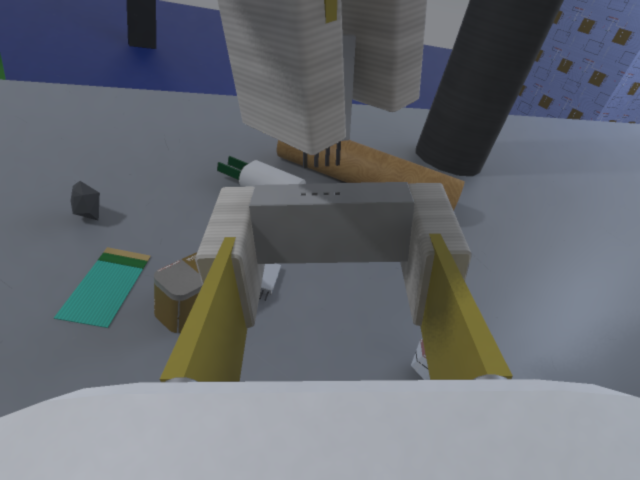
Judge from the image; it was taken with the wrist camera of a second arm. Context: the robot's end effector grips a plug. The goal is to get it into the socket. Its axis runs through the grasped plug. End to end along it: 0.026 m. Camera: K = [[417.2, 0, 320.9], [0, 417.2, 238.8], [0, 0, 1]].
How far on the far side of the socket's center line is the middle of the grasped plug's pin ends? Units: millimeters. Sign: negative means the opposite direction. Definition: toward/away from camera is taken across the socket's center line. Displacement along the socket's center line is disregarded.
+2

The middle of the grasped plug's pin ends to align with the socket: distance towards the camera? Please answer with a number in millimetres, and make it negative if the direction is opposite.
+2

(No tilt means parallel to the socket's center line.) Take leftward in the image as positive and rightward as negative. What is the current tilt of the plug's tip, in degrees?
3°

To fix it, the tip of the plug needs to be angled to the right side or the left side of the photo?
It needs to be angled to the right side.

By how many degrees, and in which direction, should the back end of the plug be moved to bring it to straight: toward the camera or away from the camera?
8°, toward the camera

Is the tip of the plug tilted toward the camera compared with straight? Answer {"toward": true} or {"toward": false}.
{"toward": true}

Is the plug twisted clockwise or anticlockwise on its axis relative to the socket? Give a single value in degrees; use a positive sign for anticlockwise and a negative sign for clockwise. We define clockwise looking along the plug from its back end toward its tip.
+21

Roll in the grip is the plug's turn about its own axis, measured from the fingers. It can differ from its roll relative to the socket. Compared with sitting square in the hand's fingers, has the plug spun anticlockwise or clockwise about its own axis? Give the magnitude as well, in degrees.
clockwise, 22°

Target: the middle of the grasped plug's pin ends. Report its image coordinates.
(321, 166)

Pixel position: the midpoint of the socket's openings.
(320, 193)

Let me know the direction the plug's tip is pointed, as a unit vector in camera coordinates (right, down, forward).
[-0.03, 0.90, 0.44]

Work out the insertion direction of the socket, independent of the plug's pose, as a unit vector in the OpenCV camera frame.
[0.03, 0.82, 0.57]

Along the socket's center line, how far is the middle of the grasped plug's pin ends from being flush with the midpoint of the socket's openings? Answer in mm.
6 mm

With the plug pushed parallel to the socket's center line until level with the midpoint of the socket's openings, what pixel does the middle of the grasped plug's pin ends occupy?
(322, 188)

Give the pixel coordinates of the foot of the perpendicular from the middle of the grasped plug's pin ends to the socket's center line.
(319, 171)
